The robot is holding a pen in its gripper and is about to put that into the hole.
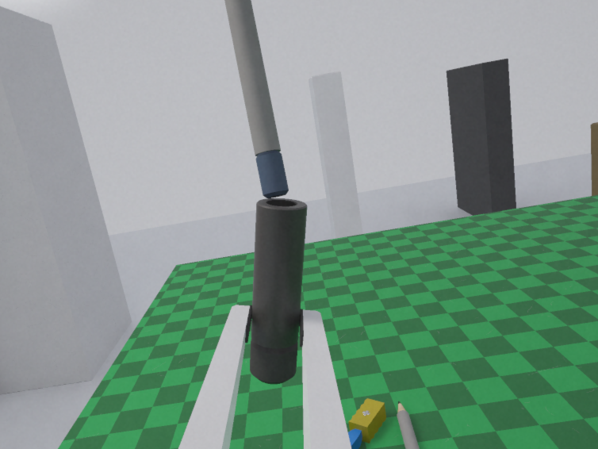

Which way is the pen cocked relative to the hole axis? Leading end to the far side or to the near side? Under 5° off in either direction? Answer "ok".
Near side
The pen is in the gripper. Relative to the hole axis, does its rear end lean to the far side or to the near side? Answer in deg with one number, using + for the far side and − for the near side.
+16.4
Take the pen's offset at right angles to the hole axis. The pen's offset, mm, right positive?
-1.7 mm
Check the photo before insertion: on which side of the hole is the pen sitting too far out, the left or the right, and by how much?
The left, 1.7 mm
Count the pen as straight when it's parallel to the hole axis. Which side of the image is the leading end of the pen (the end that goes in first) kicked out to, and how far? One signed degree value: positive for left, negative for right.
-14.2°
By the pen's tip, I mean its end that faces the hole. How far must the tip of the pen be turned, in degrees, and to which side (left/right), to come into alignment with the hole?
14.2 degrees, left
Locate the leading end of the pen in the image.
(276, 196)
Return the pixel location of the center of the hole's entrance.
(281, 203)
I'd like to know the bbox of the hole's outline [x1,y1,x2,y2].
[267, 199, 296, 206]
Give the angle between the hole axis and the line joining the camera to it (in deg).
78.1°
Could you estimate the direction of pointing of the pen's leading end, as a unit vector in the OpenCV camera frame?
[0.19, 0.98, -0.04]
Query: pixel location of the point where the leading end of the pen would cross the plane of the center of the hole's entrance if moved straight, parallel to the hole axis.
(276, 200)
